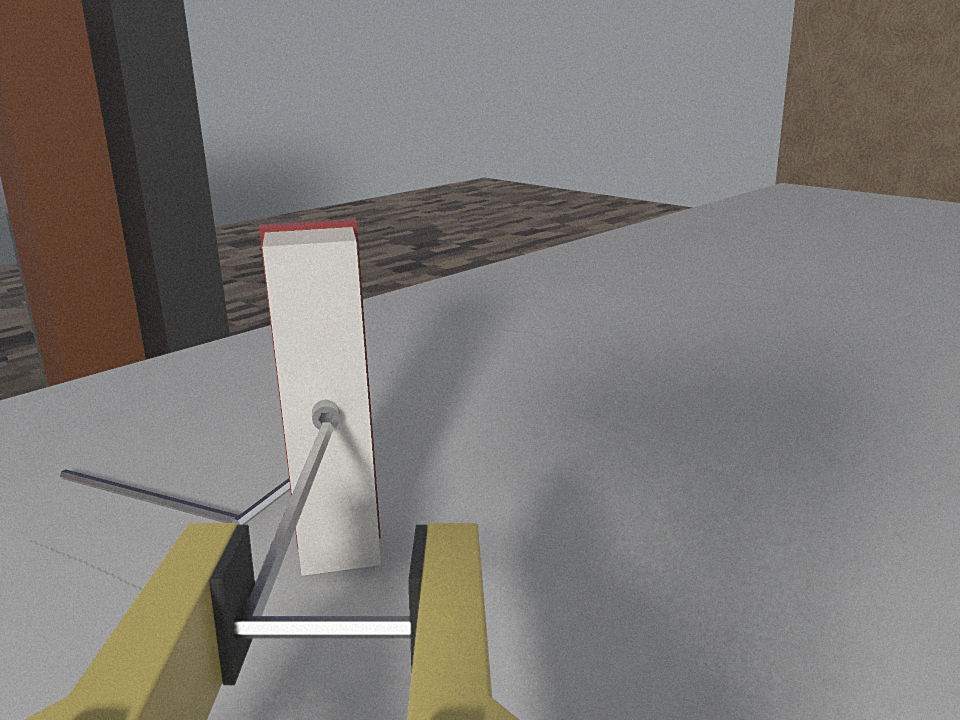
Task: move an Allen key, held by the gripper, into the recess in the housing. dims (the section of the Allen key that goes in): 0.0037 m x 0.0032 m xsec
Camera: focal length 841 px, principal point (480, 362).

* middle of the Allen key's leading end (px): (327, 427)
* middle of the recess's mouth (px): (326, 418)
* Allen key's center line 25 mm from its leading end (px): (308, 473)
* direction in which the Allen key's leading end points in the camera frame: [0.00, -0.35, 0.94]
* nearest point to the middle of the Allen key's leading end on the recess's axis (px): (326, 428)
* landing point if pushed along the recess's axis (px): (326, 418)
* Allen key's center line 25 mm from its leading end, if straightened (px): (330, 473)
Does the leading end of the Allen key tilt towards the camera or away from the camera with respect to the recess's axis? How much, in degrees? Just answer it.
1° away
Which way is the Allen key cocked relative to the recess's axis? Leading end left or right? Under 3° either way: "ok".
right
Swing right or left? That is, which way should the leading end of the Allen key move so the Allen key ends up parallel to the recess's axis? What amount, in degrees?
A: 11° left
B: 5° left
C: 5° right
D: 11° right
A
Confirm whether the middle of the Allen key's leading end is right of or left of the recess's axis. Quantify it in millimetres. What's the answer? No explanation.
0.1 mm right
